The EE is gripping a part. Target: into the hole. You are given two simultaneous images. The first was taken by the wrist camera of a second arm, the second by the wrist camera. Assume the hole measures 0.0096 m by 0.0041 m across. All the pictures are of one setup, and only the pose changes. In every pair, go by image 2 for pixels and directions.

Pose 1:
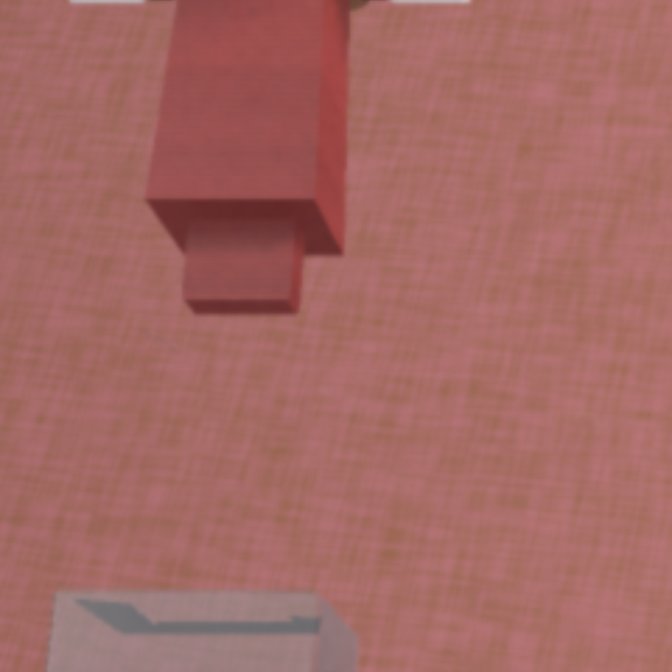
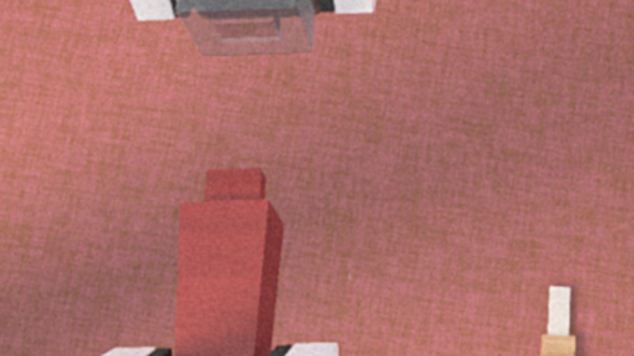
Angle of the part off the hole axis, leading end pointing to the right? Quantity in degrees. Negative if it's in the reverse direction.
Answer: 0
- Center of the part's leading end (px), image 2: (236, 172)
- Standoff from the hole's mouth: 25 mm

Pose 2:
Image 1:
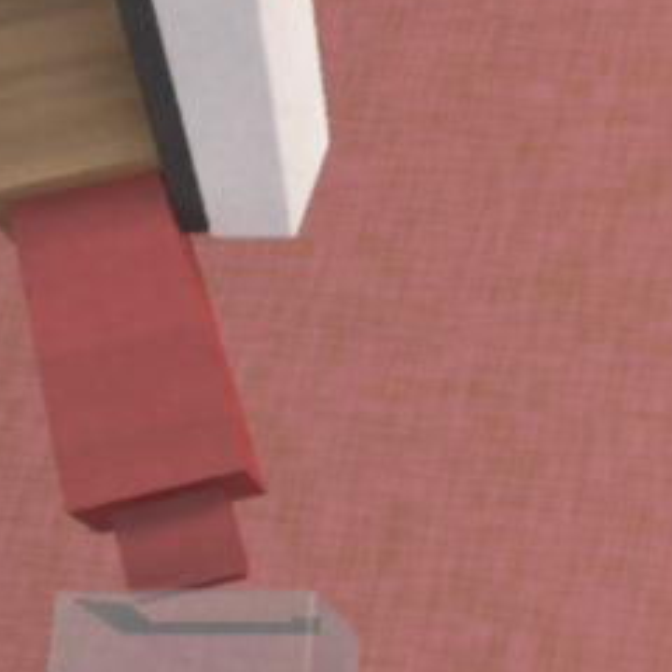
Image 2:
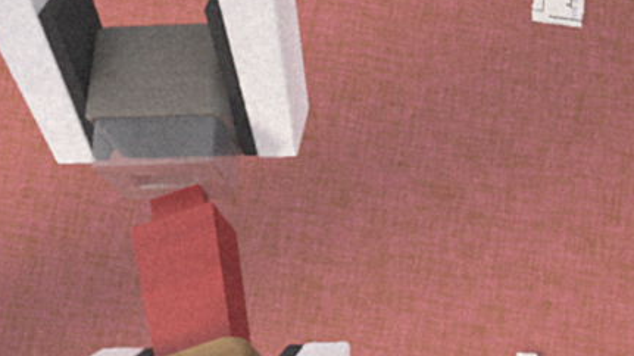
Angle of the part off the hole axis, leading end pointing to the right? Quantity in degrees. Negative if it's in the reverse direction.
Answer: -11
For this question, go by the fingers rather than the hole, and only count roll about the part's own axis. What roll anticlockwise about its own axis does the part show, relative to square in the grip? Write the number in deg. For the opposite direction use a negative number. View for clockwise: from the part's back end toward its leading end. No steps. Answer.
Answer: 7
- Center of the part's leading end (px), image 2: (179, 195)
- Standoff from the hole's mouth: 2 mm

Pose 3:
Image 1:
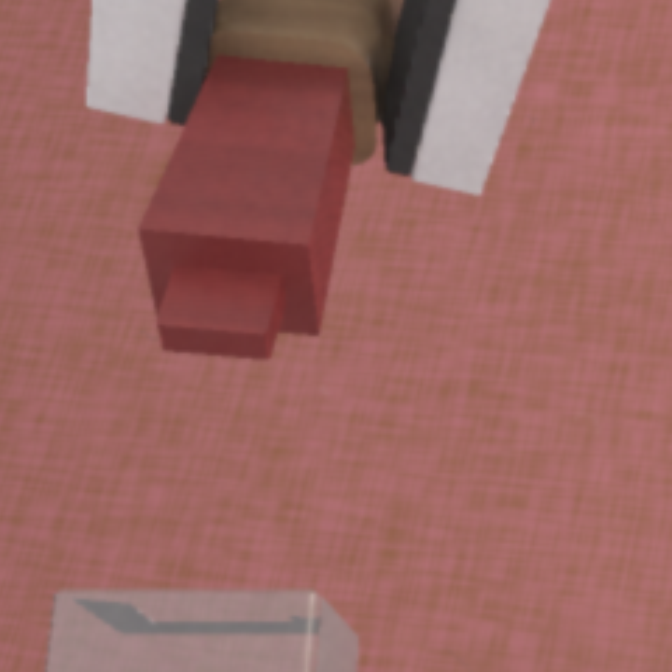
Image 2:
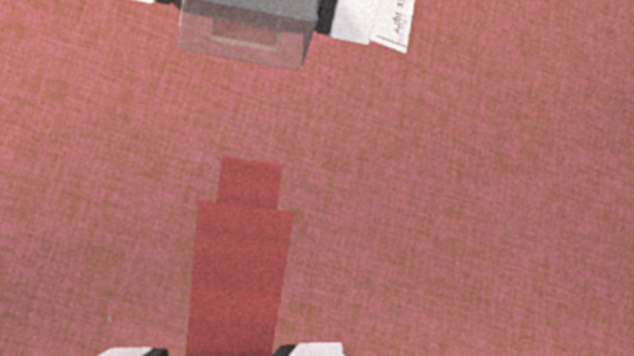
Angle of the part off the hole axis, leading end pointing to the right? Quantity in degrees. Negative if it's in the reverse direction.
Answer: 3
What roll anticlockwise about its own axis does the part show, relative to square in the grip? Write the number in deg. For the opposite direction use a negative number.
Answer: -16
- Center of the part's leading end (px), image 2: (252, 161)
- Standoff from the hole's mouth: 22 mm

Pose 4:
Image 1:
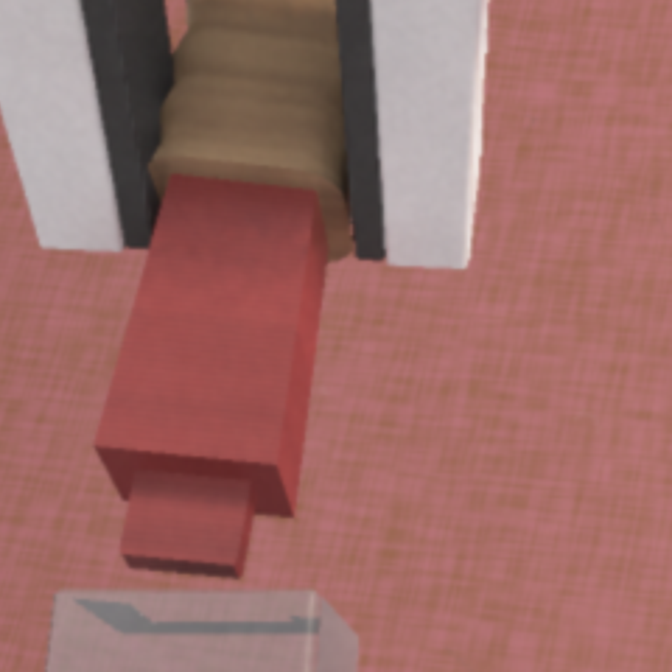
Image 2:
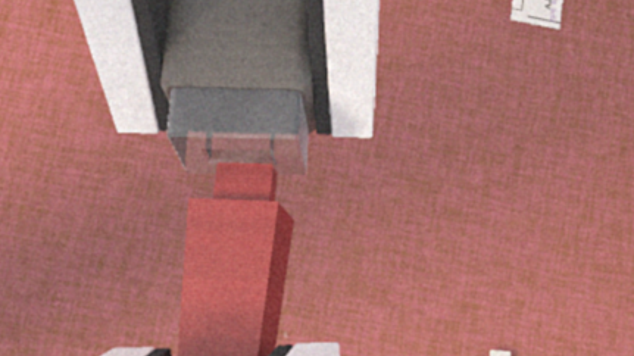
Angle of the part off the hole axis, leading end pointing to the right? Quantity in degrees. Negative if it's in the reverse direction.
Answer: 2
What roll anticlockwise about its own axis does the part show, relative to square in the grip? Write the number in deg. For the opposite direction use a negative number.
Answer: 0
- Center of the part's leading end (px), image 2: (247, 166)
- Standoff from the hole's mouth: 3 mm

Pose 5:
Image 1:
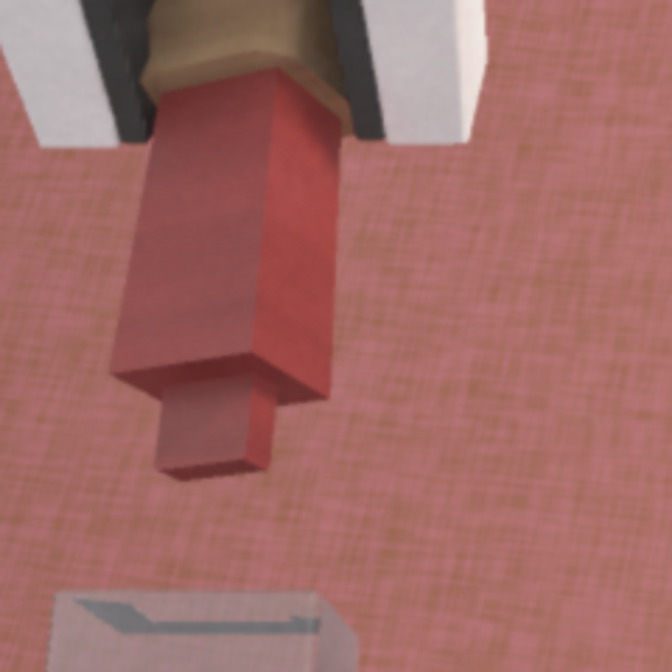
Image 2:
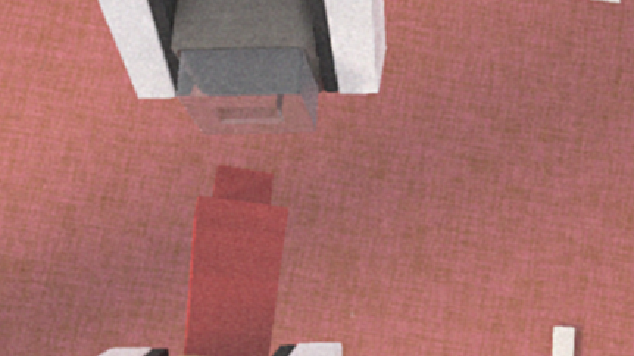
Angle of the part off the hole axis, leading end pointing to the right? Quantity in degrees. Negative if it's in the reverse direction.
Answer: 1
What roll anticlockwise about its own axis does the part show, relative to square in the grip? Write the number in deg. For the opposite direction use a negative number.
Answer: -22
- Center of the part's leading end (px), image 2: (244, 172)
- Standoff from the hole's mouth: 11 mm
